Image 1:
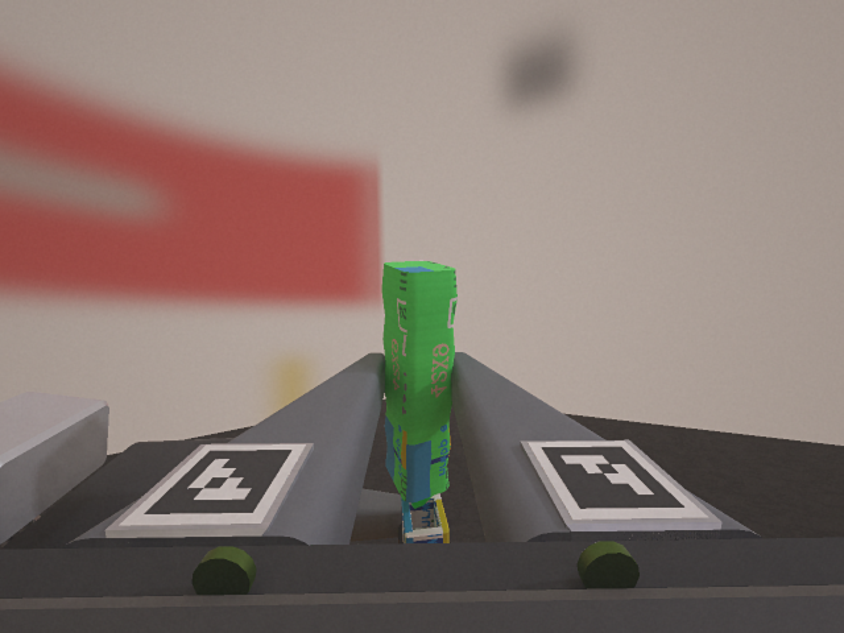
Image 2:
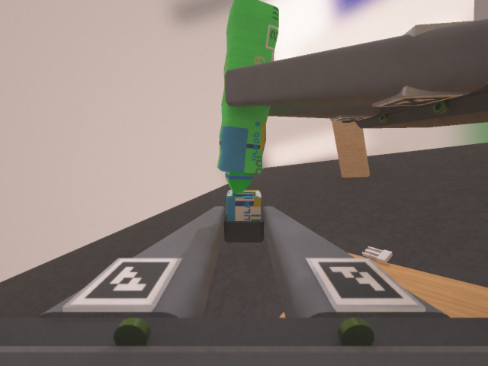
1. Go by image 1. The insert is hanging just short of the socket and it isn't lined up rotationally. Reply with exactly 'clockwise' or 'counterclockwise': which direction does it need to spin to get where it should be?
clockwise
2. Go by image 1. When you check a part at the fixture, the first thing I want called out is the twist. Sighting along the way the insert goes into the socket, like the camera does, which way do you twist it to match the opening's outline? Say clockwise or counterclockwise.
clockwise
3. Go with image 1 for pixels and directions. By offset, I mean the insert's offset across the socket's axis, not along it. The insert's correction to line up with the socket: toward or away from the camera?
Toward
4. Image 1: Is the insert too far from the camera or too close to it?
Too far from the camera, by 3.3 mm.
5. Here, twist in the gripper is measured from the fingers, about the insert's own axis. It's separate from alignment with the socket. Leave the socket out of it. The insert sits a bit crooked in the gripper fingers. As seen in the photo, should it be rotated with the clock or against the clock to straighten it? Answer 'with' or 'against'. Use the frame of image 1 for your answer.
with
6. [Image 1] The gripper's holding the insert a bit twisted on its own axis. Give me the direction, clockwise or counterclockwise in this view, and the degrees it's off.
Counterclockwise, 24.3°
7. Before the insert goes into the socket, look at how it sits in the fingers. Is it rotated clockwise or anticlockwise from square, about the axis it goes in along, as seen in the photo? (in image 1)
It's rotated anticlockwise from square.
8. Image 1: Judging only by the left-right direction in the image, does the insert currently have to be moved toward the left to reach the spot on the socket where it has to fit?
No
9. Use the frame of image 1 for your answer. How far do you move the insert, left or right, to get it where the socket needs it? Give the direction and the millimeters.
2.6 mm right
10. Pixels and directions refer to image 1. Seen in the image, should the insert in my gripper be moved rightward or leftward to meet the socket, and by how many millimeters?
Rightward, 2.6 mm
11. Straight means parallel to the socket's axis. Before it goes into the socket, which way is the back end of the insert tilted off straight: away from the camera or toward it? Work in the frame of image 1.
The back end is tilted 5.4° toward the camera.
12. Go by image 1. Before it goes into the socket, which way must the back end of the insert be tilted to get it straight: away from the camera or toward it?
The back end must be tilted 5.4° away from the camera.
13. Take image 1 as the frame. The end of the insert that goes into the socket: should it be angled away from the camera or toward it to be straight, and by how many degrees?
Toward the camera, 5.4°
